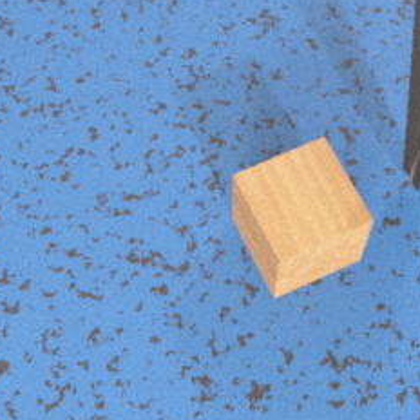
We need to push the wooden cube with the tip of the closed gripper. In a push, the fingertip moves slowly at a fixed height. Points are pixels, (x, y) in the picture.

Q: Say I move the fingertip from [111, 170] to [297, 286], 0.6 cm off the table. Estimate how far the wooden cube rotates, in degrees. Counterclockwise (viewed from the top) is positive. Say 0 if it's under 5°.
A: 21
